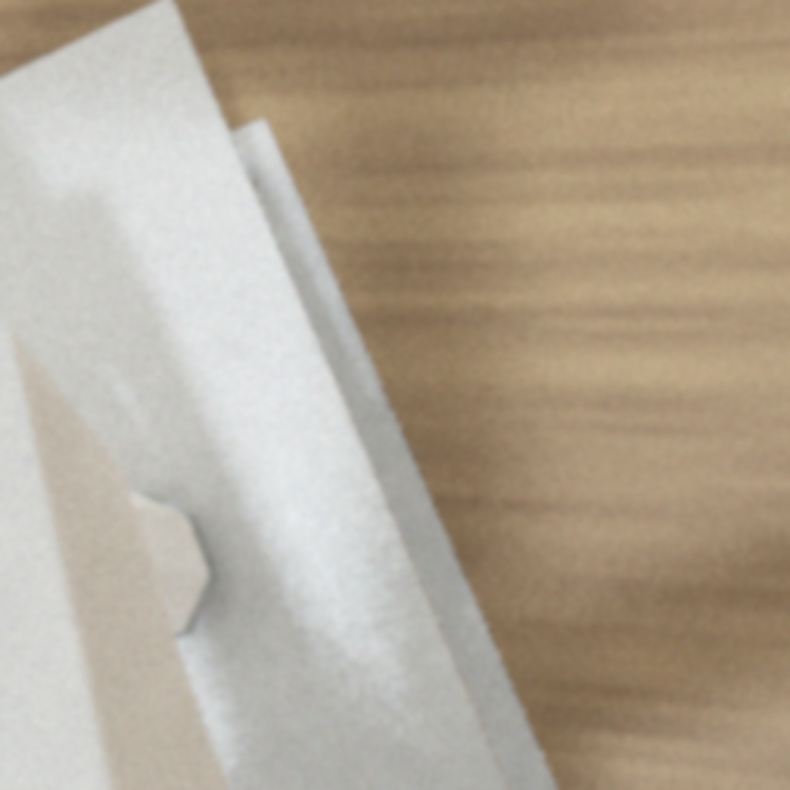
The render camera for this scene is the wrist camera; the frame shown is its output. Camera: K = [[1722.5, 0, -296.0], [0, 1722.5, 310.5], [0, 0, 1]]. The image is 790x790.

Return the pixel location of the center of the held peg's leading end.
[129, 569]

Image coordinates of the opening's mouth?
[137, 570]

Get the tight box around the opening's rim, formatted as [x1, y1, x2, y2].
[62, 493, 216, 649]

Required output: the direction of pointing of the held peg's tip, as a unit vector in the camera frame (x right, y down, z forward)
[0.48, 0.15, 0.86]

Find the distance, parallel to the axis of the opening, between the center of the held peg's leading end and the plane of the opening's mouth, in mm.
Can't tell exactly when looking along the axis: roughly 1 to 18 mm. A look from the side would settle it.

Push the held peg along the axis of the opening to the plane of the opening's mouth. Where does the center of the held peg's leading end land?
[137, 570]
